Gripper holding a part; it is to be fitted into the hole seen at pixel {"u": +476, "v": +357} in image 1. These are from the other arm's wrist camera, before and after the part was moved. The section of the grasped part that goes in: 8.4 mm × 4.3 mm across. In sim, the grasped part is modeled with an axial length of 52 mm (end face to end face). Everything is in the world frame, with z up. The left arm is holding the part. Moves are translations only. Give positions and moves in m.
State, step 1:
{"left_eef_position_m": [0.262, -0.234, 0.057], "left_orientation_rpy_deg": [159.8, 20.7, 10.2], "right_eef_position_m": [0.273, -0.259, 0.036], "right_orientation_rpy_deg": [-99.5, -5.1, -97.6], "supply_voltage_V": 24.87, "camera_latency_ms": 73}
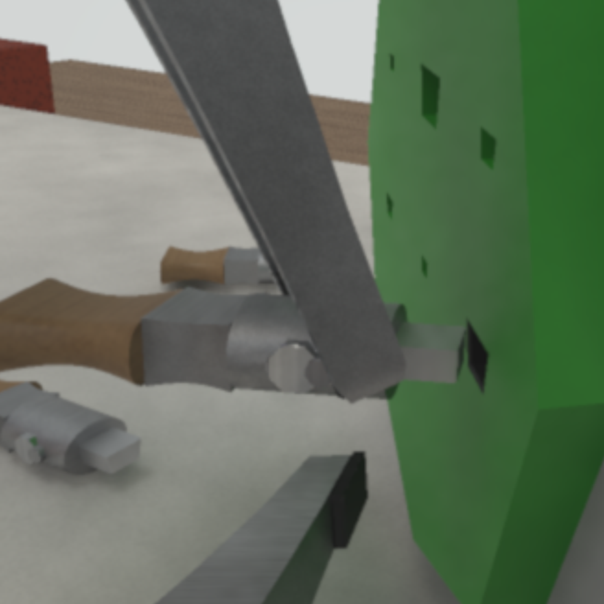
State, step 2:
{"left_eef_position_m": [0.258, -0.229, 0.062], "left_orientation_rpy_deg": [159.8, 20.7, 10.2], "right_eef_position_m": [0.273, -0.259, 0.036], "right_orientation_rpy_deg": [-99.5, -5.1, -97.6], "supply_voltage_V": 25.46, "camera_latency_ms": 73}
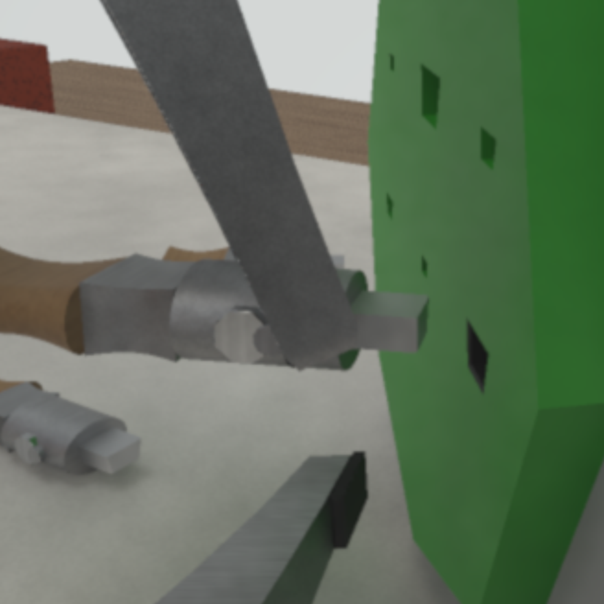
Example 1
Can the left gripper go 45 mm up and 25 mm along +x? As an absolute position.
[0.283, -0.229, 0.107]
